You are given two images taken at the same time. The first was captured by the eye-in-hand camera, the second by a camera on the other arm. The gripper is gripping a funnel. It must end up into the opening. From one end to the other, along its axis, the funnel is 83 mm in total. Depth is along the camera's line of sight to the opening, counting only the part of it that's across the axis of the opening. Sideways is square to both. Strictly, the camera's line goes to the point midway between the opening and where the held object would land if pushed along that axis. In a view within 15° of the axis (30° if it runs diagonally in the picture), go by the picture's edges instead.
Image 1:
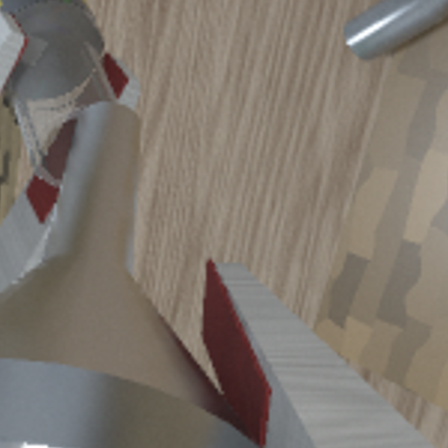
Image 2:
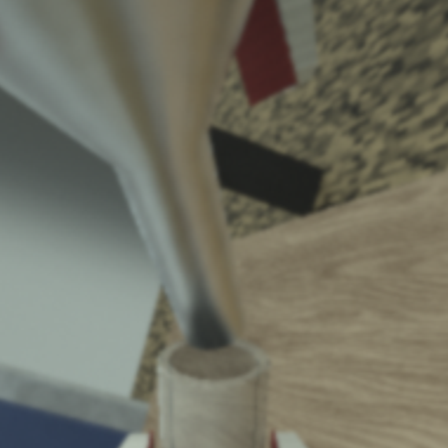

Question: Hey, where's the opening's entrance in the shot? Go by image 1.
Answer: (81, 150)

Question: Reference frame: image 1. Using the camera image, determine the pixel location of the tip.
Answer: (109, 126)

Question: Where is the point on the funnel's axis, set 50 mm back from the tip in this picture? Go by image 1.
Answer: (74, 347)

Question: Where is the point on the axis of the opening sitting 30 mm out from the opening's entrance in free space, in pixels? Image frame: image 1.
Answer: (122, 259)

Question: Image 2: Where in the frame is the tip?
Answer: (215, 328)

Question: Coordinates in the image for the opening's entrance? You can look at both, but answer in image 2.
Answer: (213, 358)

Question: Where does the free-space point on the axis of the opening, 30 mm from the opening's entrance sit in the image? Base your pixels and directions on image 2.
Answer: (215, 184)

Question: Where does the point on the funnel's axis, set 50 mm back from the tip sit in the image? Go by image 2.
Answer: (130, 51)

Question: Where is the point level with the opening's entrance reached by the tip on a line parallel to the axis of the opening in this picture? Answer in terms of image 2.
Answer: (215, 339)

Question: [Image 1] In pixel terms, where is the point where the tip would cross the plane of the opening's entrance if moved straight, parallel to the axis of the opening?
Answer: (106, 119)

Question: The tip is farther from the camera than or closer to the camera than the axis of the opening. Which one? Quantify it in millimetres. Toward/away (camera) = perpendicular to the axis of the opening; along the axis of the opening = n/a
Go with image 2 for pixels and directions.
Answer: Farther, 7.9 mm

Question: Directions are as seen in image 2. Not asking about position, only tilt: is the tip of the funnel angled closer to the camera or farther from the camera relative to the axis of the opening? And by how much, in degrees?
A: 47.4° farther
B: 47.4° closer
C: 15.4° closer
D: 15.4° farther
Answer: D

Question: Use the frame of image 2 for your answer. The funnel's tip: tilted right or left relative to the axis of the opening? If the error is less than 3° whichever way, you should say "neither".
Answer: Right

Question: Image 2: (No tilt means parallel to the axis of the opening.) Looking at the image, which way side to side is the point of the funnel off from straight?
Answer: Right

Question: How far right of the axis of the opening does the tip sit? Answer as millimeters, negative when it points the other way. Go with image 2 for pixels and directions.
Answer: +0.3

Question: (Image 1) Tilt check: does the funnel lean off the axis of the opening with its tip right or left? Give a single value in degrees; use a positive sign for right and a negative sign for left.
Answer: +20.6

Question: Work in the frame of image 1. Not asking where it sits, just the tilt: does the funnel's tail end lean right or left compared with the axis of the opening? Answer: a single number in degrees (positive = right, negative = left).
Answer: -20.6
